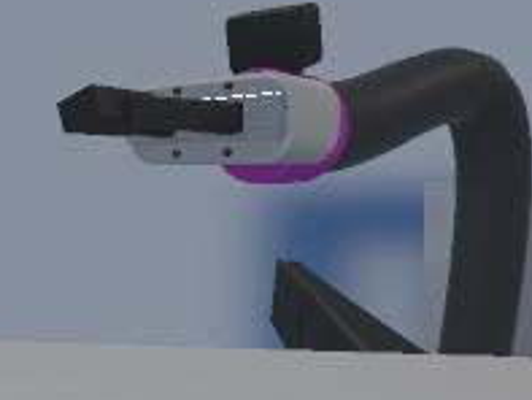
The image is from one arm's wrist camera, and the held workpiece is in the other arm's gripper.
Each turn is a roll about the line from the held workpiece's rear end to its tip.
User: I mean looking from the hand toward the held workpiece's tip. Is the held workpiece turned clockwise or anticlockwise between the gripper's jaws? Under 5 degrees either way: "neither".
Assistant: Clockwise
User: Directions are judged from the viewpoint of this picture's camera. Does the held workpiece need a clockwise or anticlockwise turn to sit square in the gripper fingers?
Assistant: Clockwise
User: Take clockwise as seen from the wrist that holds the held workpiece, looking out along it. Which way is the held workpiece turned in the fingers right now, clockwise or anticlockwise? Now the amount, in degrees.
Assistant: Clockwise, 18 degrees
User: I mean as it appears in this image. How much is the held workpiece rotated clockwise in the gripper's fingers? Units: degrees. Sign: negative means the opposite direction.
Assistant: -18
